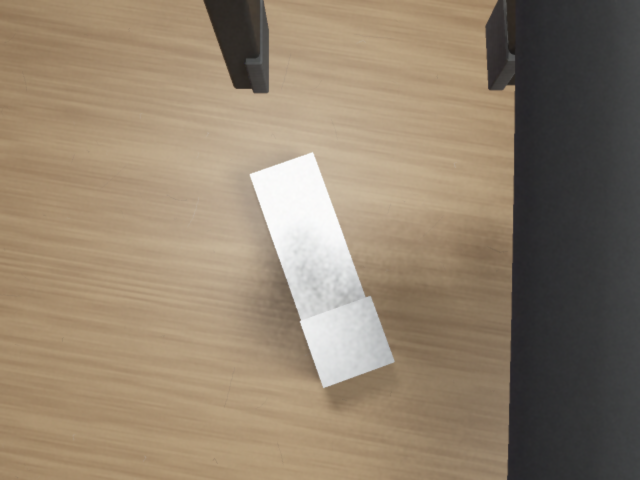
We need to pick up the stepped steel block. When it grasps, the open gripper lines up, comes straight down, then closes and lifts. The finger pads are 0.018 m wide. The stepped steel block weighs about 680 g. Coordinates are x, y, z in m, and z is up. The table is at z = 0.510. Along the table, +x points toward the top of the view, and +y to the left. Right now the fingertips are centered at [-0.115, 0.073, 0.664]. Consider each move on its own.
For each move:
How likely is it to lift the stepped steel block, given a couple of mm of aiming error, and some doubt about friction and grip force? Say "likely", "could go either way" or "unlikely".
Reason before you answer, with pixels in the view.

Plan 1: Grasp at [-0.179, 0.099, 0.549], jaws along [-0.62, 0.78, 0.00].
Open fingertips: [246, 343] and [363, 250]
Their height above the table: 0.039 m
Way in: clear.
The fingers overlap it by 0.008 m from their tips.
They meet a corner or a slope.
That's too steep for friction to hold.
Answer: unlikely

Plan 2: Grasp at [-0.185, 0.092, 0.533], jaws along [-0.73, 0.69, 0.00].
Open fingertips: [271, 363] and [369, 259]
Their height above the table: 0.023 m
Way in: clear.
The fingers overlap it by 0.024 m from their tips.
They meet a corner or a slope.
That's too steep for friction to hold.
Answer: unlikely
